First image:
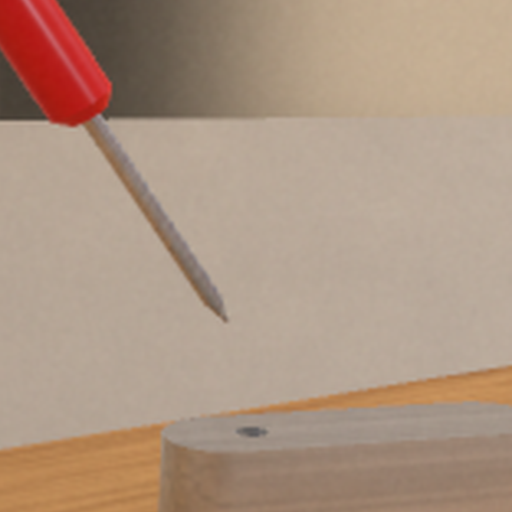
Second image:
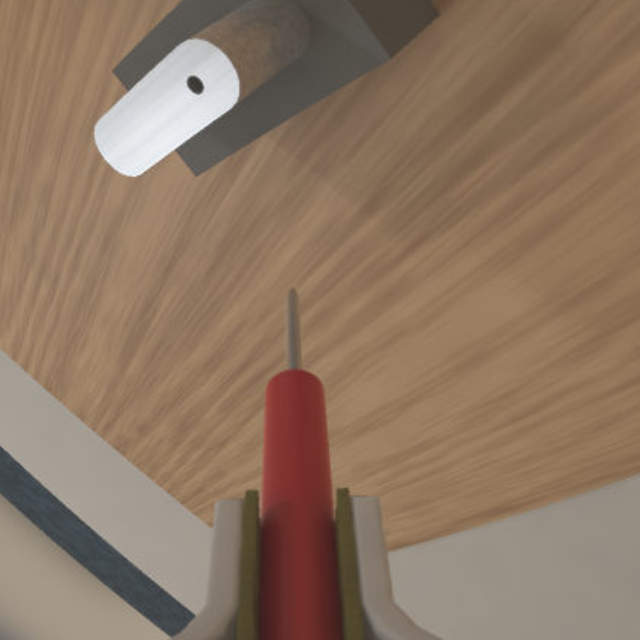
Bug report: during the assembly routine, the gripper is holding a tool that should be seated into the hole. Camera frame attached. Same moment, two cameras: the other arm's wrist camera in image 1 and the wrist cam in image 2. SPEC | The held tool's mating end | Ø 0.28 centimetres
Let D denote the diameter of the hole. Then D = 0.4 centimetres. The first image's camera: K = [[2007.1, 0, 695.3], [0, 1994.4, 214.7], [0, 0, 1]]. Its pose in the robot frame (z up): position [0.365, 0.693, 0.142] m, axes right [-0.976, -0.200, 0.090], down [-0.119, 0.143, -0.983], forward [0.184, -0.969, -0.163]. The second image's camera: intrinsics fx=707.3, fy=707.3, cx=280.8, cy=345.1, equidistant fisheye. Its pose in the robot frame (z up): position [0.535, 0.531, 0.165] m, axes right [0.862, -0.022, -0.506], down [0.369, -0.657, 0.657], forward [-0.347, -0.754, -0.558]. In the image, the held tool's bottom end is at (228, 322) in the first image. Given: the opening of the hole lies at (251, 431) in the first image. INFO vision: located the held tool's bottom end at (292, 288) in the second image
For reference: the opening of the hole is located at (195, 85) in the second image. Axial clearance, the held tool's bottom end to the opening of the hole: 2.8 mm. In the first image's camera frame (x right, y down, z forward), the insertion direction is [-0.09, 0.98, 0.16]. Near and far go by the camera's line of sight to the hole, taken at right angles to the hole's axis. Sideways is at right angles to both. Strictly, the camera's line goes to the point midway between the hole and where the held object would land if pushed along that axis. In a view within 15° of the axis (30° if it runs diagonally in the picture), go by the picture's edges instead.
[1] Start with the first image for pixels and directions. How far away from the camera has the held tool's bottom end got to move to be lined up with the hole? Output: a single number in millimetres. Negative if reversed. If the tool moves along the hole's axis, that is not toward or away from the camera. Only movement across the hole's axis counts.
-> -46.2

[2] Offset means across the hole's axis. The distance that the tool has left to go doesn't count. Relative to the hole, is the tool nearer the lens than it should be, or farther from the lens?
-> Farther

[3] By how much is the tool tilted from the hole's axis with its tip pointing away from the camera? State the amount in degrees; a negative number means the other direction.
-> +5

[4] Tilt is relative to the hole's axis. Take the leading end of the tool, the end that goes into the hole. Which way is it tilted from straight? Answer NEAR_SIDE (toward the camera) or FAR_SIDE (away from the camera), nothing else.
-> FAR_SIDE

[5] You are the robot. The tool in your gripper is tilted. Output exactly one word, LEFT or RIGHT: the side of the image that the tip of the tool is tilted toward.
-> RIGHT

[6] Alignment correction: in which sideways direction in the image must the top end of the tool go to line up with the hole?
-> Right

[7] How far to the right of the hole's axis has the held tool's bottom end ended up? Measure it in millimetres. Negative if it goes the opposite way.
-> -3.9

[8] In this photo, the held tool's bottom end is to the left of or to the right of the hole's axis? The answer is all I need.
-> left
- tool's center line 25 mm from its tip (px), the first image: (132, 179)
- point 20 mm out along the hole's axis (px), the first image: (260, 273)
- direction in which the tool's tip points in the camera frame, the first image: [0.46, 0.82, 0.33]
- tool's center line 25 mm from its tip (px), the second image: (293, 352)
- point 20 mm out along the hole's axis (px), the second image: (126, 135)
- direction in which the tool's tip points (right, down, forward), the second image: [0.00, -0.53, 0.85]
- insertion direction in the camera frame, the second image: [0.51, -0.66, 0.56]
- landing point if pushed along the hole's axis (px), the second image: (298, 280)
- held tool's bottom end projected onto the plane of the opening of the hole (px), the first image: (227, 341)

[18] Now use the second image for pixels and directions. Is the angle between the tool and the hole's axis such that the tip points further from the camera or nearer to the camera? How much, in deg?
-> further, 33 deg

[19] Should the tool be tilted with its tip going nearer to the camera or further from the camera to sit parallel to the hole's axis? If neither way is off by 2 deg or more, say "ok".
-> nearer
